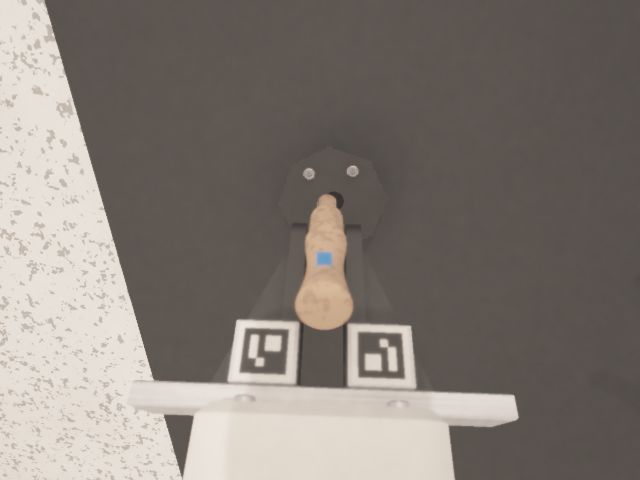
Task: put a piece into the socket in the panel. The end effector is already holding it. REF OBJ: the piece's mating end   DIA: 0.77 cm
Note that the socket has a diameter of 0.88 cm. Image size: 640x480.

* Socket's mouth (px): [333, 201]
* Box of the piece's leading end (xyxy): [317, 194, 336, 212]
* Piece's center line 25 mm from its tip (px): [326, 227]
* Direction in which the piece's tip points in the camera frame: [0.03, -0.42, 0.91]
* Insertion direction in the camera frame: [0.05, -0.42, 0.91]
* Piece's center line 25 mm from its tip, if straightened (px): [325, 227]
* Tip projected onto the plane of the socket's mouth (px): [327, 192]
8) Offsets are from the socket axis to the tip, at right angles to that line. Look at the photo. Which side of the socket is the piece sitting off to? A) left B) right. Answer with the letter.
A
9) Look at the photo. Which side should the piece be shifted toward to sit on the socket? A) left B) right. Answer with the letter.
B
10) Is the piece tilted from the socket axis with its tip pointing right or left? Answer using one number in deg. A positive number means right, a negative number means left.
-1
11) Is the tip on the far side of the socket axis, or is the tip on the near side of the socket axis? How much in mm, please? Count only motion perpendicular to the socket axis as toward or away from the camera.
3.7 mm to the near side
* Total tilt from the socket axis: 1°
